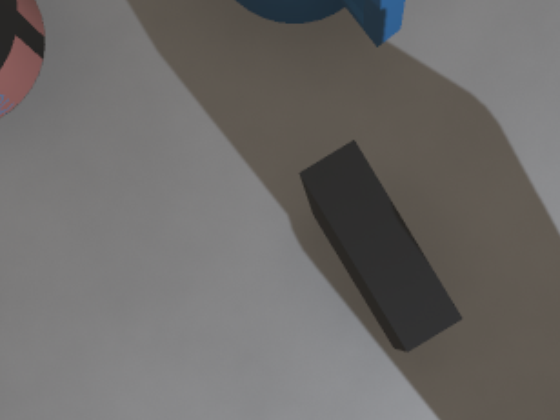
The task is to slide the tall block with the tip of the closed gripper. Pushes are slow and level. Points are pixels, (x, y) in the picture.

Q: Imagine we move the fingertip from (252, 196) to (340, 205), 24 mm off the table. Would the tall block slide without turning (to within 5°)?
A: No
